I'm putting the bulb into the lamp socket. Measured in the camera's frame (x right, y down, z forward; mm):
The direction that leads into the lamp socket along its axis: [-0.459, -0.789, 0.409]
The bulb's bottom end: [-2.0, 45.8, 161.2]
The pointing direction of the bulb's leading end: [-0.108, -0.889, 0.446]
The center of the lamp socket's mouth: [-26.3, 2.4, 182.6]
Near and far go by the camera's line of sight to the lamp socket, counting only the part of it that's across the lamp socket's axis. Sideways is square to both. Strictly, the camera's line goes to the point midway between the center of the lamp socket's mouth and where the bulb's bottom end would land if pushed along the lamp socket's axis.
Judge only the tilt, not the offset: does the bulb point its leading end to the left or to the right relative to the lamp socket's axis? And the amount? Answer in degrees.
right, 21 deg

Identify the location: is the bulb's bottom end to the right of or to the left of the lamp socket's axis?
left

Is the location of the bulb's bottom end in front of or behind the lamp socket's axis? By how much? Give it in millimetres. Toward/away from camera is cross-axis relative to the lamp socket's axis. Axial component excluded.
behind, 1 mm
